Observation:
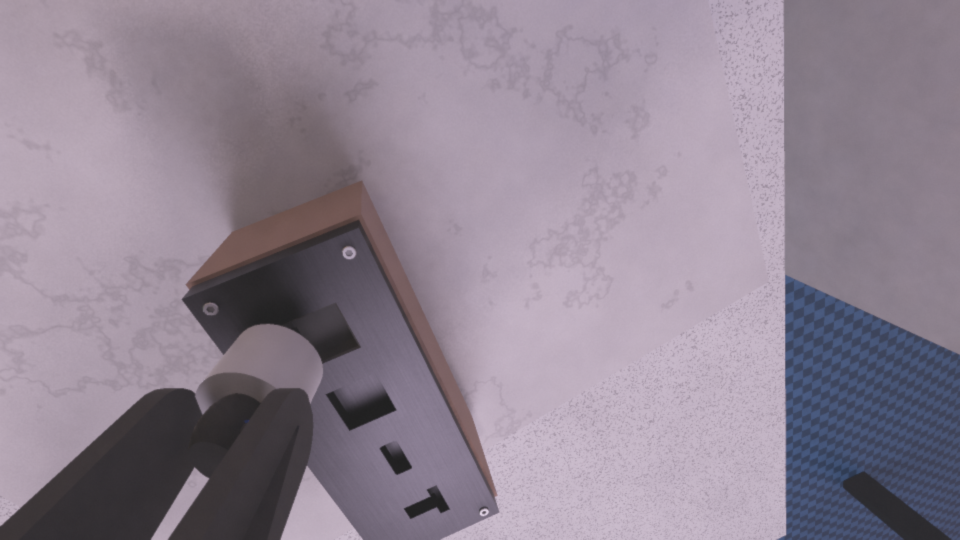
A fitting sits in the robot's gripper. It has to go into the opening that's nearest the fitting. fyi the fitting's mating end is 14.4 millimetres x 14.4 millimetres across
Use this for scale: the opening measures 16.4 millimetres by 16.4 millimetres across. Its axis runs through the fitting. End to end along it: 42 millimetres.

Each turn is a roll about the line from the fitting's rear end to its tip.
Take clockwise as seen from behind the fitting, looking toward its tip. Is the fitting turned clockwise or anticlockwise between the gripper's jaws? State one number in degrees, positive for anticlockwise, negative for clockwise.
17.6

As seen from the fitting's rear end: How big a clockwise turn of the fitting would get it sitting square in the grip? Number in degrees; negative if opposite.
17.6

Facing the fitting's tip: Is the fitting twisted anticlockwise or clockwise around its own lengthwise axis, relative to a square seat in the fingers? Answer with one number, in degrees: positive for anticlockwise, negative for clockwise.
-17.6

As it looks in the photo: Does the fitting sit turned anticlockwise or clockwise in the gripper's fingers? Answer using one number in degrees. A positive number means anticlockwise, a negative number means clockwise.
17.6
